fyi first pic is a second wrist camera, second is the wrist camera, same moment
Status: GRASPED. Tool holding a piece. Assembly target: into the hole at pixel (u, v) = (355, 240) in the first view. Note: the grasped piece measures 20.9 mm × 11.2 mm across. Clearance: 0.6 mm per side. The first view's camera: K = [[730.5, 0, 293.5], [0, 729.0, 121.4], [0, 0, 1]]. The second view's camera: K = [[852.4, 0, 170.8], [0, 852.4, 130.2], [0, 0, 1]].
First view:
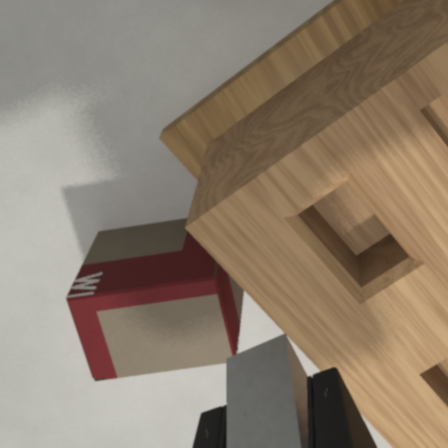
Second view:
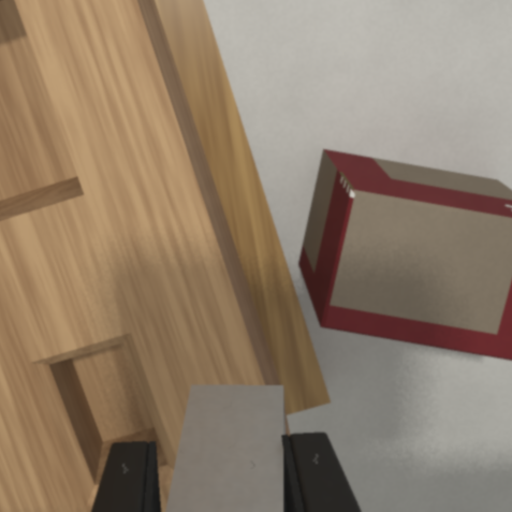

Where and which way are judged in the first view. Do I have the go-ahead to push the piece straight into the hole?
Not yet. Tilt the piece's rear end 5.2° left and 3.7° farther from the camera, pivoting on its leading end. Turn it 14.3° counterclockwise, as seen from its rear end. Move the piece 15.9 mm right and 14.7 mm closer to the camera. Then guide it straight in.
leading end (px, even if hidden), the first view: (279, 387)
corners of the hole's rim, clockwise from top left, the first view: (297, 219), (347, 185), (411, 261), (362, 293)
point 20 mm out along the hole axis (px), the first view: (364, 299)
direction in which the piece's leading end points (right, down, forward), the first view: [-0.09, -0.30, 0.95]
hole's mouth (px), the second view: (107, 422)
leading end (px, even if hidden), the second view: (241, 456)
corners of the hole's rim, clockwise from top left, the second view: (46, 370), (122, 348), (167, 472), (93, 493)
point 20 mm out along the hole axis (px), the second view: (93, 501)
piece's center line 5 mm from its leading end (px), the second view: (239, 481)
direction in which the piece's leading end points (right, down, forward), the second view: [0.13, -0.23, 0.96]
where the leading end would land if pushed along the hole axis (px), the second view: (232, 365)
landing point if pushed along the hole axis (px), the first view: (281, 305)
